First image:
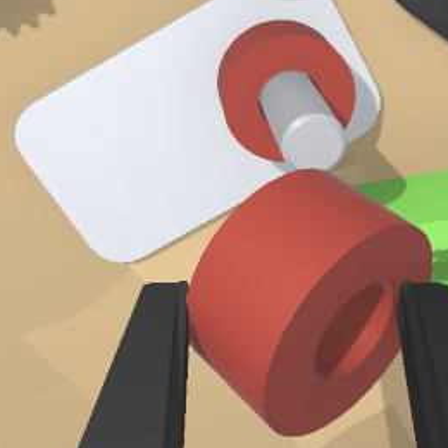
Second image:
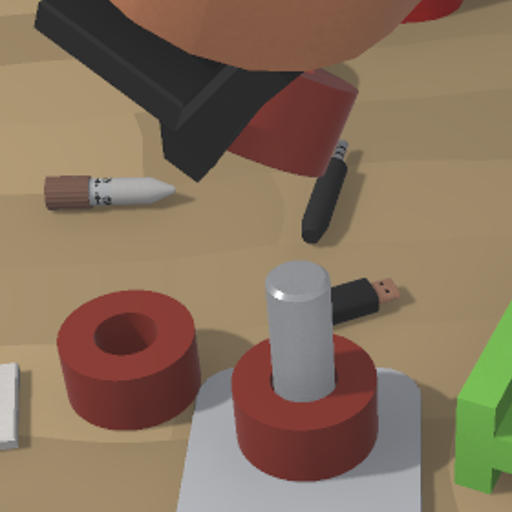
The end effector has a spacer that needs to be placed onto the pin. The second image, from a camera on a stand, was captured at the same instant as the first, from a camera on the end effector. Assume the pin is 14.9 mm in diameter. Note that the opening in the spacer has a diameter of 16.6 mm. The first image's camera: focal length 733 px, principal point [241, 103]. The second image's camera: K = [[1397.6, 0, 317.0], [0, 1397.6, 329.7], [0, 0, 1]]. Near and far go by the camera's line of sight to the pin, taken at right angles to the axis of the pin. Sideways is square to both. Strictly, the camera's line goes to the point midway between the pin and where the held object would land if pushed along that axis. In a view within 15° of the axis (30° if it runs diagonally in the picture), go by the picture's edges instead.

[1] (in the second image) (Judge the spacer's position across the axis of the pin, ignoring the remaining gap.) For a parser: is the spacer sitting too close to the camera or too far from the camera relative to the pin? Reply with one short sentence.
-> It is too close to the camera.
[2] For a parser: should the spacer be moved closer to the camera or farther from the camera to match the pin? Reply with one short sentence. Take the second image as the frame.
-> It should be moved farther from the camera.
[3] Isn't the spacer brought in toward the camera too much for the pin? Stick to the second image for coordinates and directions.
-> Yes
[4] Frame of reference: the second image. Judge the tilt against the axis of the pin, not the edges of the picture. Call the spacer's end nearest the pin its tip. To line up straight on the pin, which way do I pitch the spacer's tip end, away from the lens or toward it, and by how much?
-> Away from the lens, 23°
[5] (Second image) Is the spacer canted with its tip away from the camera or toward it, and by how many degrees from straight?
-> Tip toward the camera, 23°
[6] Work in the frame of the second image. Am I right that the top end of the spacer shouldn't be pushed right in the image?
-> Yes
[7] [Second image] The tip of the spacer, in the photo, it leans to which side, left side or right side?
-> left
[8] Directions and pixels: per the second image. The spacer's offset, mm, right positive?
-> -9.6 mm
